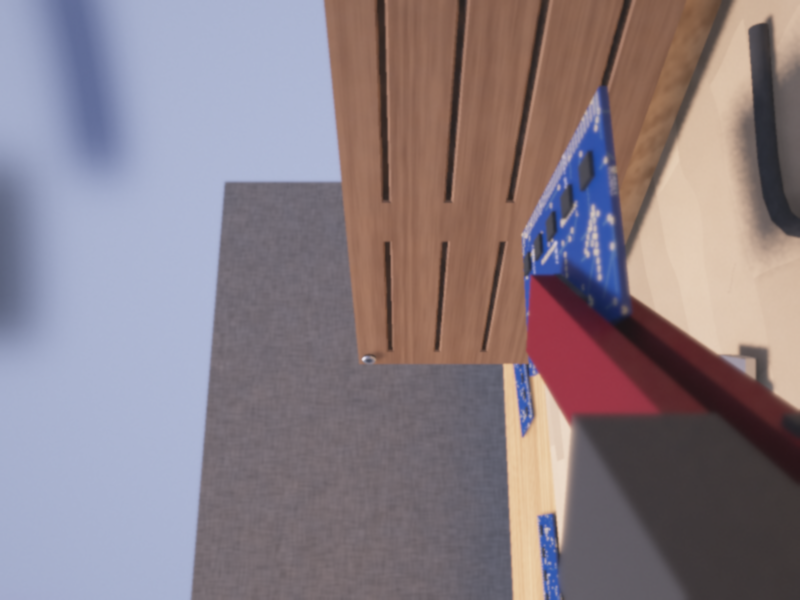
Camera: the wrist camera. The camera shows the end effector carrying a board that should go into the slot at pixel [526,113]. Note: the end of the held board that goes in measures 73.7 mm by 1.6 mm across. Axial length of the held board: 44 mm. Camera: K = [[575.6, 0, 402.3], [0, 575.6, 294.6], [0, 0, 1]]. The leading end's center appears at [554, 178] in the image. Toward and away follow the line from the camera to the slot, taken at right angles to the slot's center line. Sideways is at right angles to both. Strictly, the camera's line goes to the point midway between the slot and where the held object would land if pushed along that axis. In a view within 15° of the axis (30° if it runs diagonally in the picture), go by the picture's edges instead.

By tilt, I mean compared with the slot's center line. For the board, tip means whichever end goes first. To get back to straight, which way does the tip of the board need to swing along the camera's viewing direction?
Away from the camera
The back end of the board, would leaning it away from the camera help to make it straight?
No
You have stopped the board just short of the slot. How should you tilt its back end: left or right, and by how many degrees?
Right, 10°
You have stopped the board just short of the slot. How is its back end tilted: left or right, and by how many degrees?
Left, 10°
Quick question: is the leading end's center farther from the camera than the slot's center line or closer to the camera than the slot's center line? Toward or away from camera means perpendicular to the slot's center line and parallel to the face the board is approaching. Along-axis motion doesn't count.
closer
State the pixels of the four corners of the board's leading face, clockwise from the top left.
[596, 90], [604, 90], [527, 232], [522, 232]
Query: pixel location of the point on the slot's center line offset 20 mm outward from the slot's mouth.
[535, 148]
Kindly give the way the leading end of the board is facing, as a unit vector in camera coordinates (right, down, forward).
[0.01, -0.96, 0.28]
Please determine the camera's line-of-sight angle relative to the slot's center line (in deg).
33 degrees
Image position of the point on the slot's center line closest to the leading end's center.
[555, 221]
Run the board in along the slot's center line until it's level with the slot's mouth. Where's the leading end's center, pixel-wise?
[523, 71]
